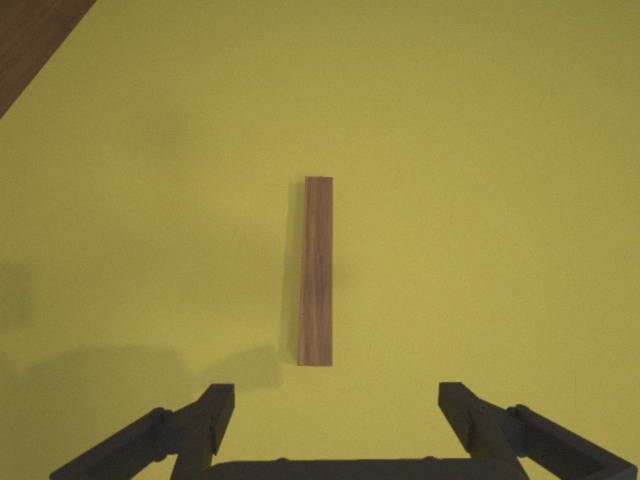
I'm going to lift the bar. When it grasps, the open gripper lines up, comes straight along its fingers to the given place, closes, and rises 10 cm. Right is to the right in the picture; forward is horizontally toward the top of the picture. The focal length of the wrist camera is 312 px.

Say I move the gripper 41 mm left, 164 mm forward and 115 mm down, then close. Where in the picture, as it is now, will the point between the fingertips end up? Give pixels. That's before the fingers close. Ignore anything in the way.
(282, 194)

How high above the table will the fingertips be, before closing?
17 mm

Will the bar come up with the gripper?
No.
